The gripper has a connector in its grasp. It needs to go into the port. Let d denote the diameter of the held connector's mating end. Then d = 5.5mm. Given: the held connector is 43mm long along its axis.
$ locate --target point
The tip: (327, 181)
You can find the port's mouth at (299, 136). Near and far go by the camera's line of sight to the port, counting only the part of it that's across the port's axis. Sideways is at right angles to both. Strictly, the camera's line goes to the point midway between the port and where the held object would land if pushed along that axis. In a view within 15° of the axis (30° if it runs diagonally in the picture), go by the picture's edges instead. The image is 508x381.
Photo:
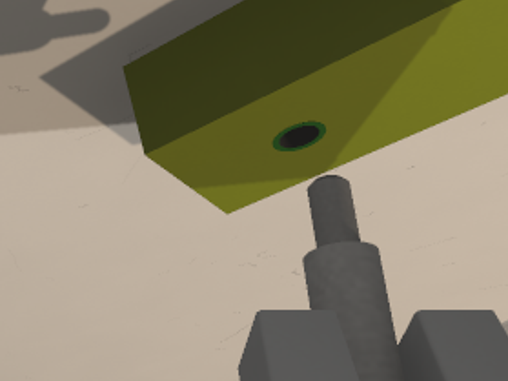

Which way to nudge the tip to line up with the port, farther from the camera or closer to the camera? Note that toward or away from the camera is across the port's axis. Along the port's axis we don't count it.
Farther
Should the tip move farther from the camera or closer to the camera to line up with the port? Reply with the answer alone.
Farther
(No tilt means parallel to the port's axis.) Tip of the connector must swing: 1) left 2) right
1
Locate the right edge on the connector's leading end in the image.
(342, 178)
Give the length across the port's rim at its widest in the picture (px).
42 px
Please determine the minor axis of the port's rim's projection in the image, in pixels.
19 px
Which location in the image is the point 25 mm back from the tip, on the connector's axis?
(358, 359)
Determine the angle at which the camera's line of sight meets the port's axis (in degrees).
62°
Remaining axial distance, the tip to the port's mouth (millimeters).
14.7 mm
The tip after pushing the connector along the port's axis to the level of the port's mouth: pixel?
(296, 93)
